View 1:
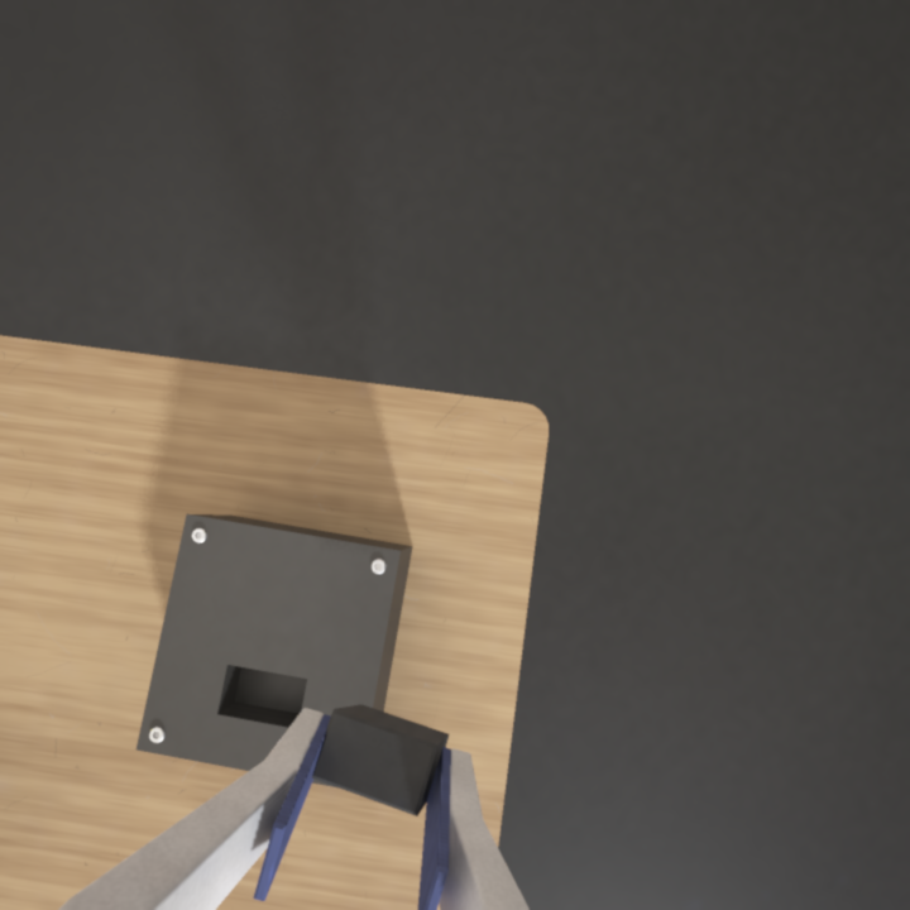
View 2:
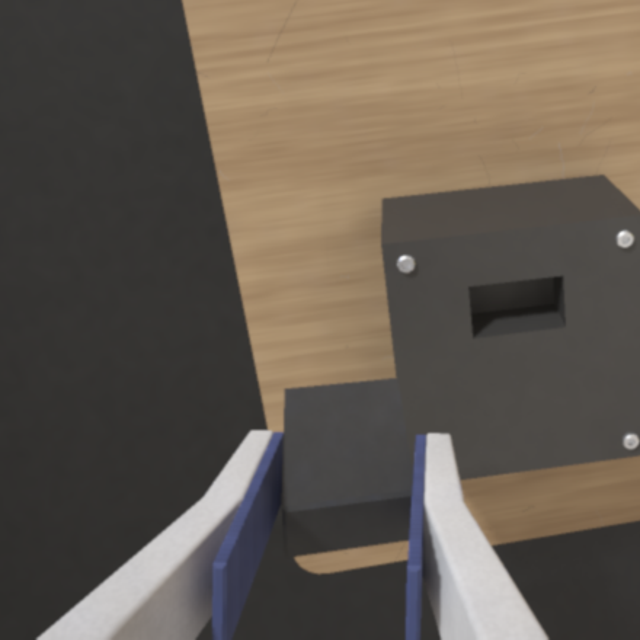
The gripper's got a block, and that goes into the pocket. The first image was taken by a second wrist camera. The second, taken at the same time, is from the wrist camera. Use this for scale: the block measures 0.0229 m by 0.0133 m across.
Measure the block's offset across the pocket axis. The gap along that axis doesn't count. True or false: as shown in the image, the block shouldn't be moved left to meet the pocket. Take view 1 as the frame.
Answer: False

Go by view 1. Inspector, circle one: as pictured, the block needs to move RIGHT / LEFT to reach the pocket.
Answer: Left

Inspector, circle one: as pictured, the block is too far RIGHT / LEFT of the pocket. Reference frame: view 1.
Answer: Right

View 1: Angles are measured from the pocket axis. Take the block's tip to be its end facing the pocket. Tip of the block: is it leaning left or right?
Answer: Right.

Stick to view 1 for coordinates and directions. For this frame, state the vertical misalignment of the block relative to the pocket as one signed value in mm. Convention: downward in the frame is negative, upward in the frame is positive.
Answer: -4 mm

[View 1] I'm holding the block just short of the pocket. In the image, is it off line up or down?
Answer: down

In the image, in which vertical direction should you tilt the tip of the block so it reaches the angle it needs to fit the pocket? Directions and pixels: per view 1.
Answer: Up

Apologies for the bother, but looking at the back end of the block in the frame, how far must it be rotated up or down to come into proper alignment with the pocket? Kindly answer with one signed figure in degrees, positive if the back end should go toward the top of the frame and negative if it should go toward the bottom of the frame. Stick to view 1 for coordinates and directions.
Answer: -14°

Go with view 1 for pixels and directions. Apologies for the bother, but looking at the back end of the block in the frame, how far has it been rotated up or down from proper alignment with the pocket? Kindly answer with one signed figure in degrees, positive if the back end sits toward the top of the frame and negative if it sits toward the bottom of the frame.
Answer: +14°

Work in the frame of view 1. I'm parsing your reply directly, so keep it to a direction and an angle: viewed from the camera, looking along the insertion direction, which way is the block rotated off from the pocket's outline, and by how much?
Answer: clockwise 7°

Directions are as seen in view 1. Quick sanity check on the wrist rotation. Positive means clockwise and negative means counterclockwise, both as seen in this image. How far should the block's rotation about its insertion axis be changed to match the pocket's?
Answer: -7°

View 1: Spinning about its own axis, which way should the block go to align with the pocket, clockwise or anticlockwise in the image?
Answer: It should go anticlockwise.
